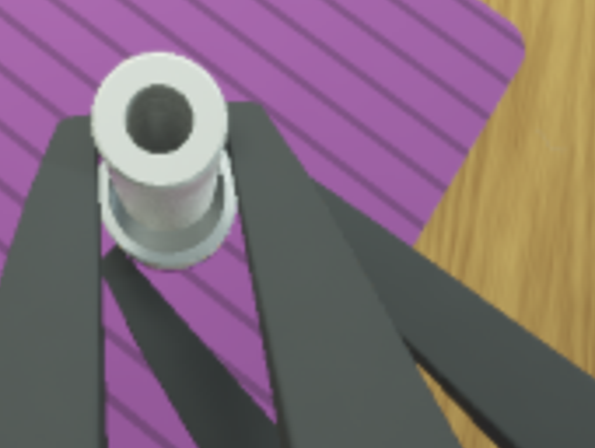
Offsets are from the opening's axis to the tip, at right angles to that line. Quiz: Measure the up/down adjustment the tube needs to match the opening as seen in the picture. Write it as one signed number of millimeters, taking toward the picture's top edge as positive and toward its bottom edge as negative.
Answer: -2 mm

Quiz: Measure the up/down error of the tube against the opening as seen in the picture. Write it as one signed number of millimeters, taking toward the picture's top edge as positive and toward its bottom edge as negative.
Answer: +2 mm

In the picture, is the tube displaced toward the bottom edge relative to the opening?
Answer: No
